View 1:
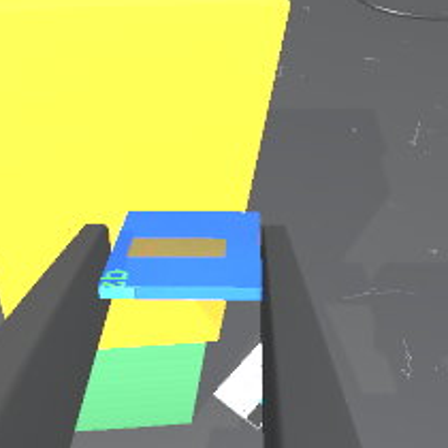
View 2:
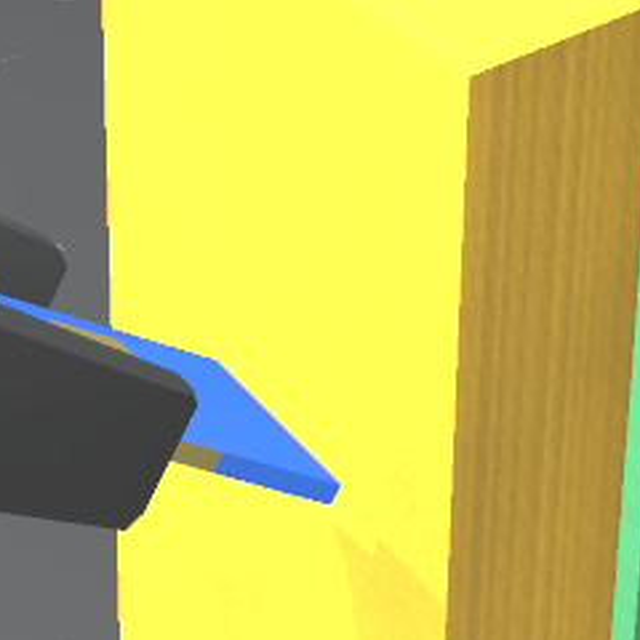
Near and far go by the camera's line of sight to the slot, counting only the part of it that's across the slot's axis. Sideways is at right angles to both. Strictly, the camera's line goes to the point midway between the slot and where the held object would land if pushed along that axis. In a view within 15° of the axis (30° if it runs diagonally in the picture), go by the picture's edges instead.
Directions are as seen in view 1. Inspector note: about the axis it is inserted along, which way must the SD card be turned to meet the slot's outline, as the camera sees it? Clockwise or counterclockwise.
clockwise
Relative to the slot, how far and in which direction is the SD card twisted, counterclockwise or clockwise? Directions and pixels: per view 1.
It's twisted 4.3° counterclockwise.
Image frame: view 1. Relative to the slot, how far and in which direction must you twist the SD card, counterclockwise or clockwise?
Twist it 4.3° clockwise.
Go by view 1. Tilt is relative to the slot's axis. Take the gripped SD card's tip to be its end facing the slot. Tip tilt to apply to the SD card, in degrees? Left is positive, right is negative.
+8.1°
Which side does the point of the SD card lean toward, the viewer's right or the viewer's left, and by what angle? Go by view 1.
The viewer's right, 8.1°
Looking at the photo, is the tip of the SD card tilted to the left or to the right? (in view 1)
To the right.
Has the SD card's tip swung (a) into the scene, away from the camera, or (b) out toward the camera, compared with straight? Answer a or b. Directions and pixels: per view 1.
a
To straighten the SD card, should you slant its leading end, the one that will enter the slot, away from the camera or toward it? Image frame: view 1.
toward
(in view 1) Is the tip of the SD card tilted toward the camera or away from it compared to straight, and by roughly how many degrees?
Away from the camera, 33.7°
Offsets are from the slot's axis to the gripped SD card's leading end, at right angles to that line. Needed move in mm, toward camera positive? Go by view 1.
-14.9 mm
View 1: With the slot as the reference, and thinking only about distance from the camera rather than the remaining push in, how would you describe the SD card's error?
Closer to the camera than the target
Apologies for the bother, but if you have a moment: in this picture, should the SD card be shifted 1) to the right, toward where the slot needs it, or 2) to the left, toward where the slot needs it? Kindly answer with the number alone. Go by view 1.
2
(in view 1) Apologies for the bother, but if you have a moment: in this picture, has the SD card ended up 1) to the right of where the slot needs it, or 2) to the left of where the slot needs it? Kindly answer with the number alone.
1
